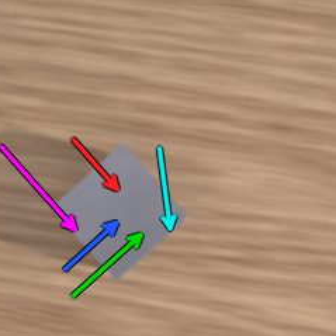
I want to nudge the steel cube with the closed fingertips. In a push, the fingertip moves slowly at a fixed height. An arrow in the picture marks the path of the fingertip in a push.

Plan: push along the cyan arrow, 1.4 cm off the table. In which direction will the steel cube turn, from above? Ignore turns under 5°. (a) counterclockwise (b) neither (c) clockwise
c
